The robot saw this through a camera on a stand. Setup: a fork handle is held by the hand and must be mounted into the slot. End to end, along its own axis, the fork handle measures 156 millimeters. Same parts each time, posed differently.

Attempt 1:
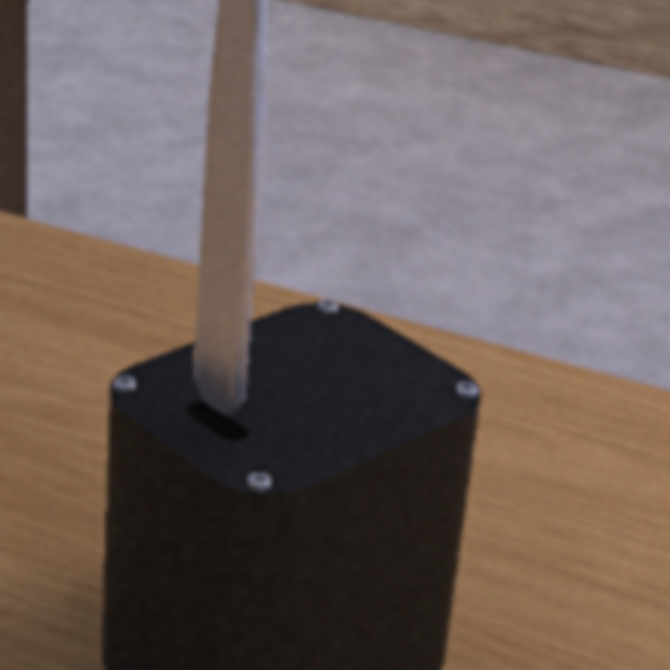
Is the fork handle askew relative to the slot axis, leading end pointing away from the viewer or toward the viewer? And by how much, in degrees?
0°

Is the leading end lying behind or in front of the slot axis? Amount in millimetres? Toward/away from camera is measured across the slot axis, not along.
0.0 mm

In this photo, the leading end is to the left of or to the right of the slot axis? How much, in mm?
0.0 mm

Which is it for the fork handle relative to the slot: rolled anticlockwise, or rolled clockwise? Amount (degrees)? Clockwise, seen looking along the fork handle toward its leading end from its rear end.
0°

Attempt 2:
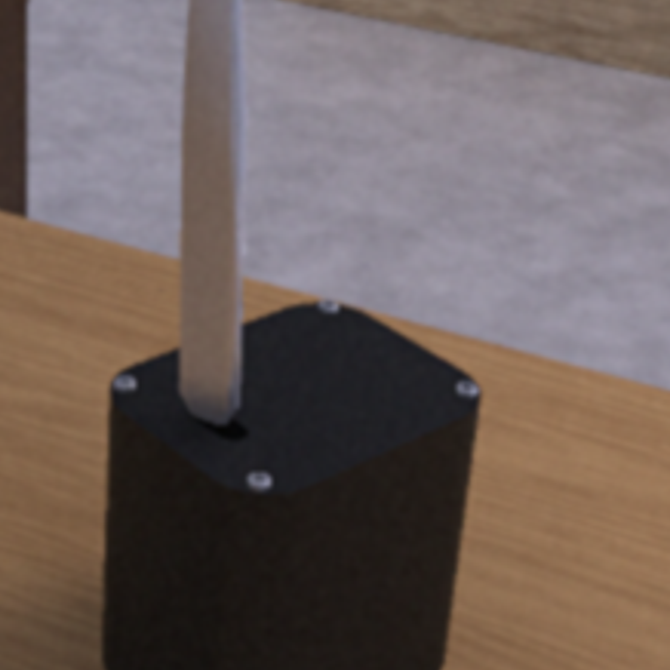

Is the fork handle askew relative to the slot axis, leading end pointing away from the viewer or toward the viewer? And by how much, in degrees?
toward, 5°

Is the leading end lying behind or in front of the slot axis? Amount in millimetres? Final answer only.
in front, 1.3 mm

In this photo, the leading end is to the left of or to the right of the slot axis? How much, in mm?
left, 1.5 mm

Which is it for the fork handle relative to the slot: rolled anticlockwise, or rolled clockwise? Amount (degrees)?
anticlockwise, 14°

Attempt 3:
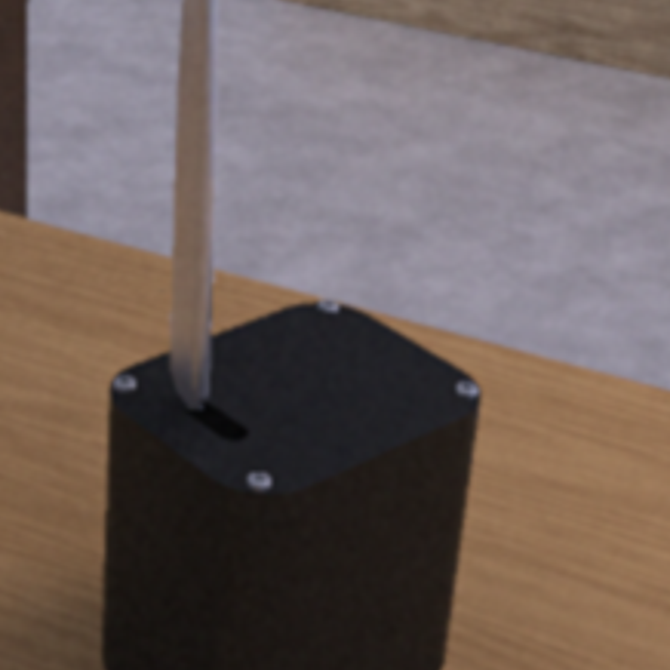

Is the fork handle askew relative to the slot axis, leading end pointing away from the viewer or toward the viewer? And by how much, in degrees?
away, 1°

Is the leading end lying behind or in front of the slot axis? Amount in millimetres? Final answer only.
behind, 5.0 mm

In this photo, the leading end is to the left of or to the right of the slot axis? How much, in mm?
left, 5.4 mm

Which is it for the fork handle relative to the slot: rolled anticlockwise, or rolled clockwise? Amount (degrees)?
clockwise, 17°

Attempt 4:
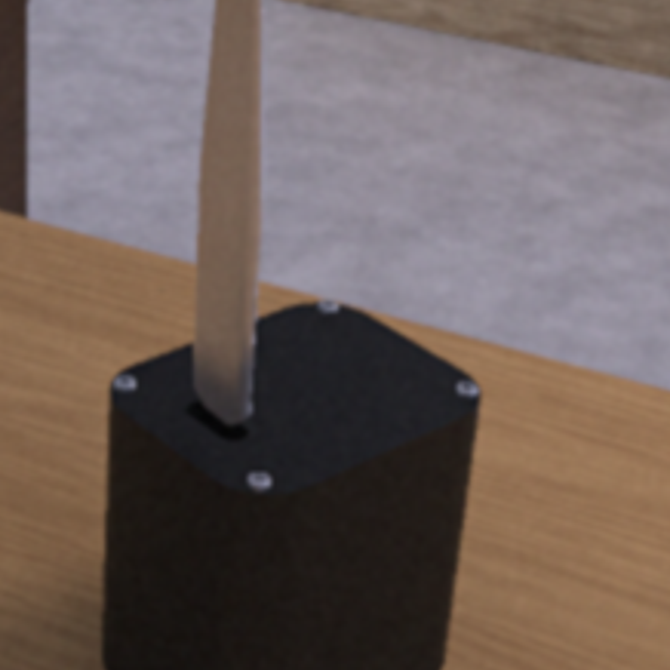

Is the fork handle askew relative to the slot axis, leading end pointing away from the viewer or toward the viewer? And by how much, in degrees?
away, 19°

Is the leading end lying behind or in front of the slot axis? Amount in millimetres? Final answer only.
in front, 5.6 mm

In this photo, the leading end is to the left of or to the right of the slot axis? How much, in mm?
right, 0.6 mm

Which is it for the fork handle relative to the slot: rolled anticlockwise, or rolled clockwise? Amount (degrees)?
anticlockwise, 5°

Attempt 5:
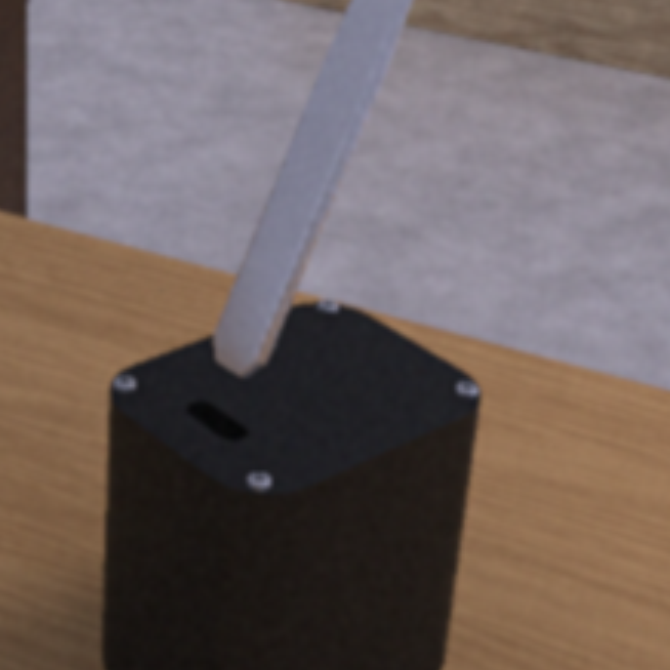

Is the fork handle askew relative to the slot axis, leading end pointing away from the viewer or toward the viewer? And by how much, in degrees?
toward, 17°

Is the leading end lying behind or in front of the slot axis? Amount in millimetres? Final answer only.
in front, 0.7 mm

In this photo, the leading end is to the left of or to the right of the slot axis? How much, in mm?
right, 2.0 mm

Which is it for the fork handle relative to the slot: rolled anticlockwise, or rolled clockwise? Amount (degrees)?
anticlockwise, 3°

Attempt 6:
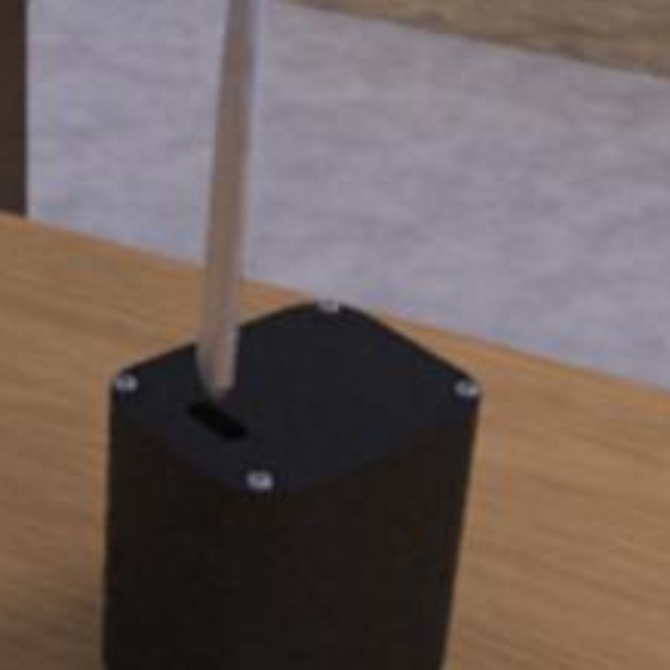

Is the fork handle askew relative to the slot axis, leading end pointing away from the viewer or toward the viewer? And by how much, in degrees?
toward, 1°

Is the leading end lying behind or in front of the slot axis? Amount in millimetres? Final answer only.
in front, 3.2 mm

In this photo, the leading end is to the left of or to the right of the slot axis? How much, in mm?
left, 1.1 mm

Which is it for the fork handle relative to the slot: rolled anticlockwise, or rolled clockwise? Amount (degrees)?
clockwise, 22°

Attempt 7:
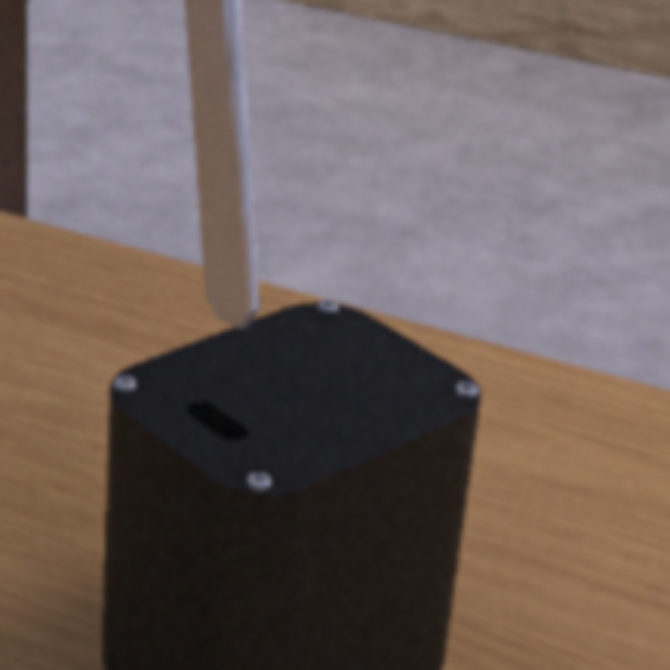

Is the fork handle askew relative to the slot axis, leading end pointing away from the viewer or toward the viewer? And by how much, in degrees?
toward, 8°

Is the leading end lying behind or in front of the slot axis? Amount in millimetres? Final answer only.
in front, 1.3 mm

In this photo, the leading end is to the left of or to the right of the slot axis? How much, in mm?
right, 1.8 mm

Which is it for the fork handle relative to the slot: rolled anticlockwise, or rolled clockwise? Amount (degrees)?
0°

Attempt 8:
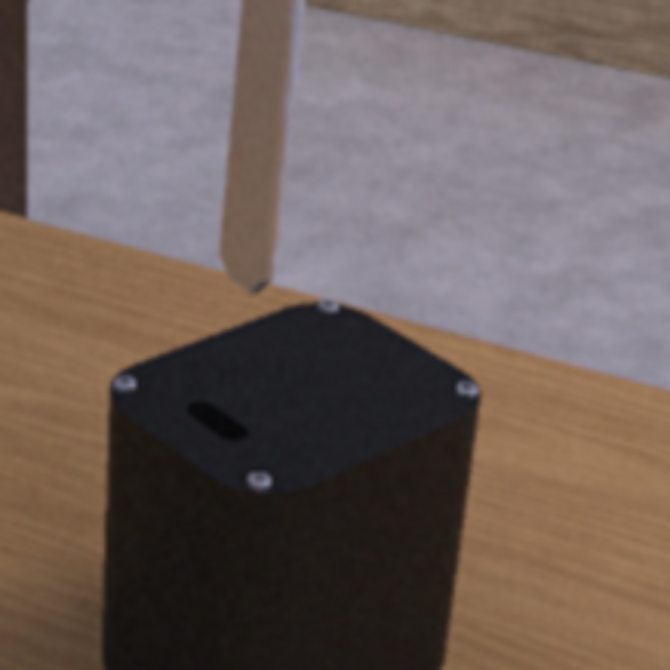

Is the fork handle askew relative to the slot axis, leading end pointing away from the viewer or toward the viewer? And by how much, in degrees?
away, 4°

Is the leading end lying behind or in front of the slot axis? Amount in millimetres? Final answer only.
behind, 3.2 mm

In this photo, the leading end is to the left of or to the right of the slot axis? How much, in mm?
right, 3.4 mm

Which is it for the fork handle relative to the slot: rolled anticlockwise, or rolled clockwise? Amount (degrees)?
anticlockwise, 2°
